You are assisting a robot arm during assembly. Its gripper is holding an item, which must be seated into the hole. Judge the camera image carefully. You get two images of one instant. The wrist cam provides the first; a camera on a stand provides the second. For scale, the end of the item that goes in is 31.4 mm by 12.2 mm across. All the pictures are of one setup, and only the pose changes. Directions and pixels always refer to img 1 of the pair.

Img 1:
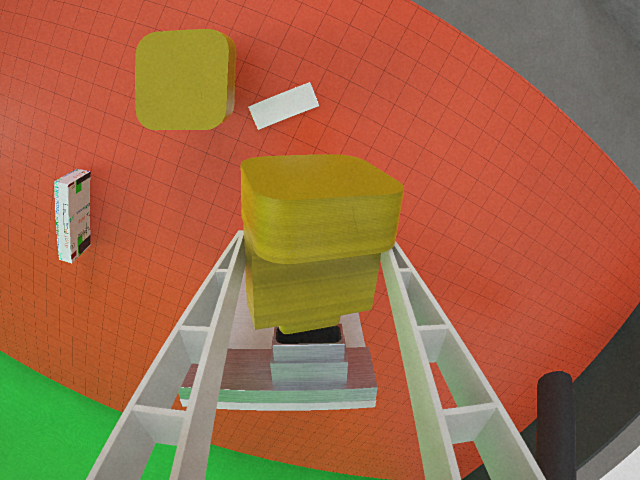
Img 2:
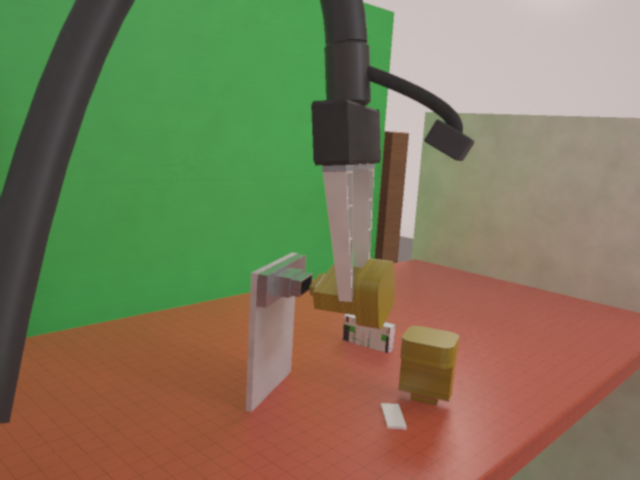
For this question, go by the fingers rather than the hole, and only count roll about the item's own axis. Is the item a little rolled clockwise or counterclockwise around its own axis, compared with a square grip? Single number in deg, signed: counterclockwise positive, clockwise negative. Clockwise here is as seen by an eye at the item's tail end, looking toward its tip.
18
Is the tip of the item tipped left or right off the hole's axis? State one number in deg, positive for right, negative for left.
-4
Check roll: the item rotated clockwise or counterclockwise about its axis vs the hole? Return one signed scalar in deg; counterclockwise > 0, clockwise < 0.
17
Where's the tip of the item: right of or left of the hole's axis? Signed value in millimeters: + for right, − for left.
0.0
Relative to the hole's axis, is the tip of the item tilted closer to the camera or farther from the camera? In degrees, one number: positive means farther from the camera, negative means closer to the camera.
1
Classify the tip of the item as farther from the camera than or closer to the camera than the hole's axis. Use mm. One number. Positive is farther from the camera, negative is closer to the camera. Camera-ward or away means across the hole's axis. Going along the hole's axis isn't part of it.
-2.1
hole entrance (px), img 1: (308, 334)
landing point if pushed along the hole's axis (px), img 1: (308, 336)
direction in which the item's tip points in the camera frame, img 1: [-0.07, 0.89, 0.46]
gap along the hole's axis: 9.6 mm

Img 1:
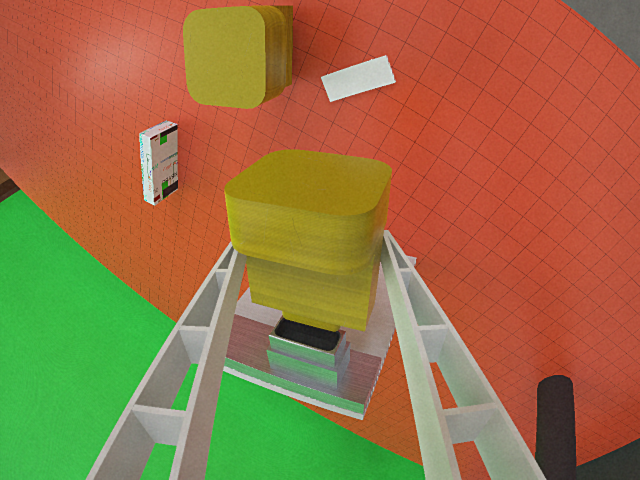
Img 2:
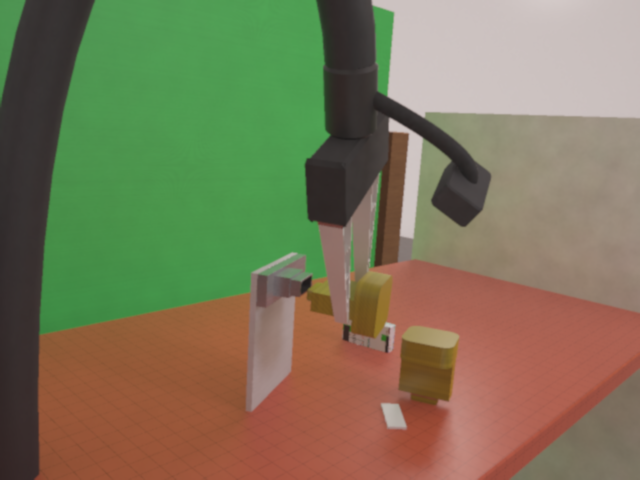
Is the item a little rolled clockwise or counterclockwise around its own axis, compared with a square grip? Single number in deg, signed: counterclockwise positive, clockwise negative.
-20
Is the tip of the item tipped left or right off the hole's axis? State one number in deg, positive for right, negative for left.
-3
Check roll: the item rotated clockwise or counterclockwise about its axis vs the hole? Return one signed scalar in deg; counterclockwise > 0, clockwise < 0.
3
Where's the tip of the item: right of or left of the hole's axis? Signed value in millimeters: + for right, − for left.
3.7
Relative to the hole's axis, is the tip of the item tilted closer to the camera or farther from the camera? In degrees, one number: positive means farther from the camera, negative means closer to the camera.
-2
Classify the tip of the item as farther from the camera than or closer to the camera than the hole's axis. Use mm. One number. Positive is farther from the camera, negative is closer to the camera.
3.9
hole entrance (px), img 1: (307, 333)
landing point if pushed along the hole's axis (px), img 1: (313, 327)
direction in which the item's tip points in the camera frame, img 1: [-0.01, 0.84, 0.54]
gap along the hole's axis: 7.3 mm

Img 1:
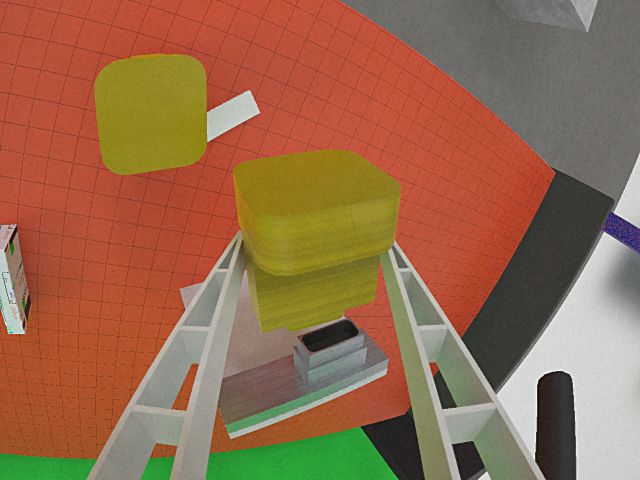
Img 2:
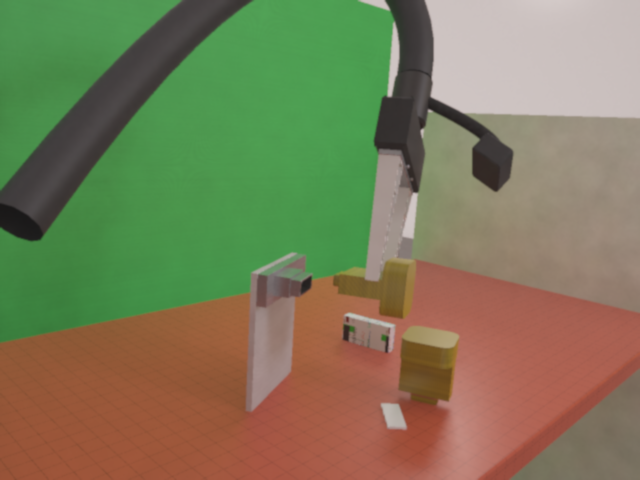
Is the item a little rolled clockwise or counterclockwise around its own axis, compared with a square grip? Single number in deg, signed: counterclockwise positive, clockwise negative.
21
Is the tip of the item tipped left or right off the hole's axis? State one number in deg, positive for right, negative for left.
0
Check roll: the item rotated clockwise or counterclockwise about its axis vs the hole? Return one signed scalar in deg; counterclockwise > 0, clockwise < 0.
-5
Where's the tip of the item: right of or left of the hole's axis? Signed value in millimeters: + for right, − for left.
-9.7
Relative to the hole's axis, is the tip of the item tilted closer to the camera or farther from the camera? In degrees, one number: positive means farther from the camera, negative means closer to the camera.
0
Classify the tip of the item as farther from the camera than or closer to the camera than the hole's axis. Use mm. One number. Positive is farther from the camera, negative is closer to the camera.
-14.1
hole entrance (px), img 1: (330, 335)
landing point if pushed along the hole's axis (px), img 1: (313, 353)
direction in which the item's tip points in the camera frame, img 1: [-0.01, 0.84, 0.54]
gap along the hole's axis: 28.9 mm

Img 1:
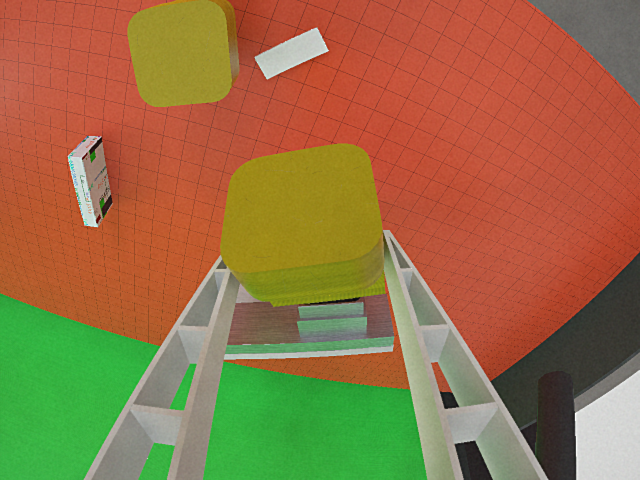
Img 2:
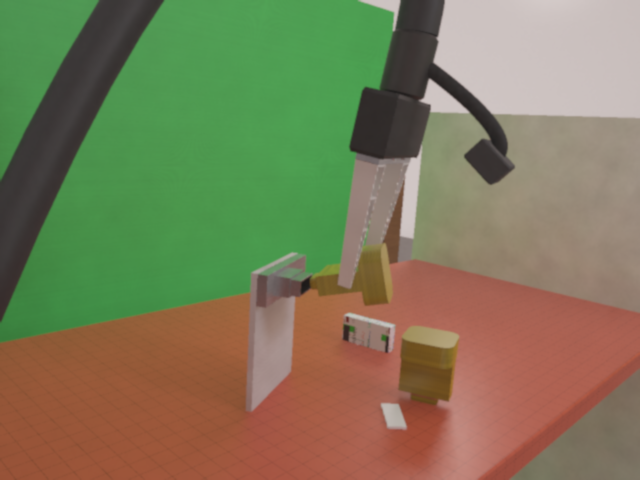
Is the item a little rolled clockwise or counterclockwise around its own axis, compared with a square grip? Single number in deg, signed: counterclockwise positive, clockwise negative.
2
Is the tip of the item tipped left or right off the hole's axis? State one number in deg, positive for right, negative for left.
7
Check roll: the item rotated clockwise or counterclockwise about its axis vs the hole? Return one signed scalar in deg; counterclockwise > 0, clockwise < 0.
-1
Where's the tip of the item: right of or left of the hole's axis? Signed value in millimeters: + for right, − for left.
0.2
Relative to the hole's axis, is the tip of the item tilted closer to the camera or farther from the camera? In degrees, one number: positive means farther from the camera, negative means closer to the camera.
13
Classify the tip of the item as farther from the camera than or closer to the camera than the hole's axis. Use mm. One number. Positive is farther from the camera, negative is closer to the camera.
-5.2
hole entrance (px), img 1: (330, 292)
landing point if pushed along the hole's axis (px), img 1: (331, 300)
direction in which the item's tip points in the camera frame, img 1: [0.18, 0.55, 0.82]
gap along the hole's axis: 7.9 mm

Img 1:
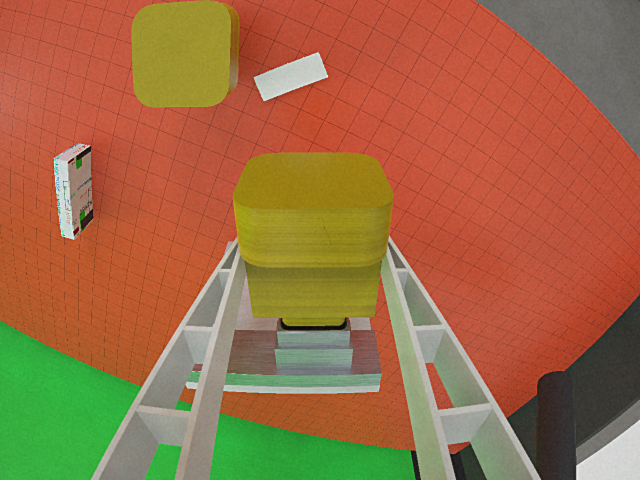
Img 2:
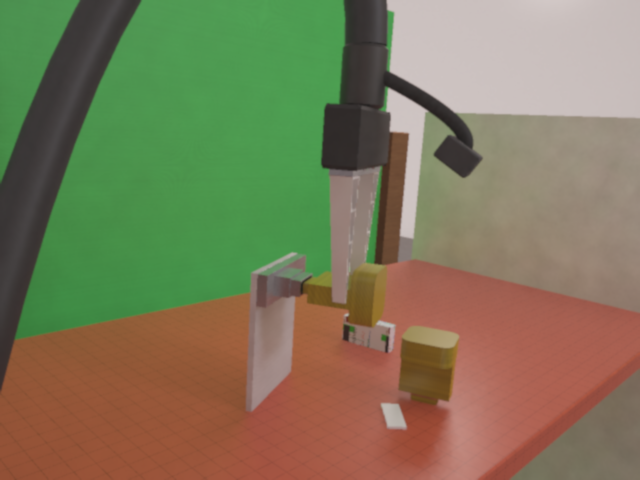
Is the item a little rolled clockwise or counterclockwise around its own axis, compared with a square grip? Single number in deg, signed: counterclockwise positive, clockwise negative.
0
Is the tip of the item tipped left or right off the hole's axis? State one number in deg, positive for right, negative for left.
0
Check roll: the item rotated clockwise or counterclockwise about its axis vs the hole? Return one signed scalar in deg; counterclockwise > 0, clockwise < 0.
0
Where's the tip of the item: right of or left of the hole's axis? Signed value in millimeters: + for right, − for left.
0.0
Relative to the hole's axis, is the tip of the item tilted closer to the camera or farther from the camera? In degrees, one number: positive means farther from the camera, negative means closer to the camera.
0
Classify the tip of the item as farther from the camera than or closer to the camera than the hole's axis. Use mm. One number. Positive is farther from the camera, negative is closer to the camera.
0.0
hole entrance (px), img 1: (313, 319)
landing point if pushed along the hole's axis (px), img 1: (313, 319)
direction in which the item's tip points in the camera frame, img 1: [-0.01, 0.84, 0.54]
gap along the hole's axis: 1.6 mm

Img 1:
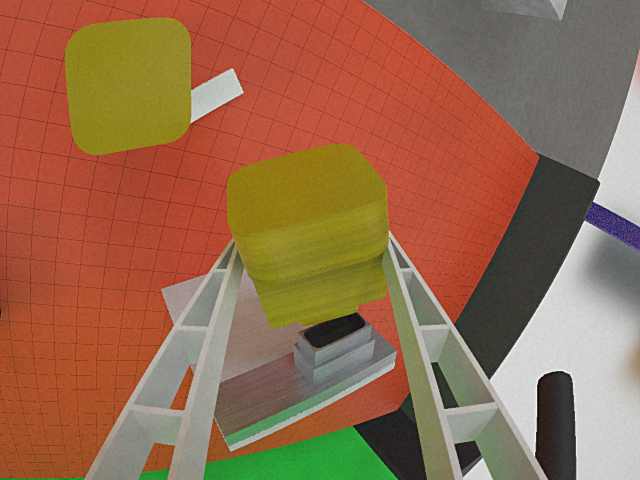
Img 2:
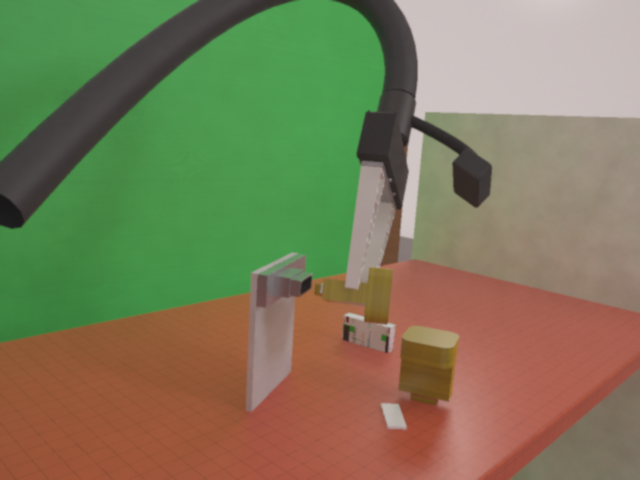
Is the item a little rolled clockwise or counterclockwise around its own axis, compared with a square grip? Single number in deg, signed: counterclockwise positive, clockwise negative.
12
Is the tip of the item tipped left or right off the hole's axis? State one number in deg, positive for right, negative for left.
9
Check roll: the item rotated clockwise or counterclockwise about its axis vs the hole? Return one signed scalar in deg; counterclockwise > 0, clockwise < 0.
-20
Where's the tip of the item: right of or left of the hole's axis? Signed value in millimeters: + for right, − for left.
-4.4
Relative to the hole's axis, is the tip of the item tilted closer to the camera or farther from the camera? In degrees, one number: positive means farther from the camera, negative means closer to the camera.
6
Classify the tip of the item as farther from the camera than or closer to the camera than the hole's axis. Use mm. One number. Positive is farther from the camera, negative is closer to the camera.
2.0
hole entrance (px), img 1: (335, 328)
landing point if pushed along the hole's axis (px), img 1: (327, 325)
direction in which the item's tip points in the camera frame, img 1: [0.16, 0.78, 0.61]
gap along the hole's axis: 10.5 mm
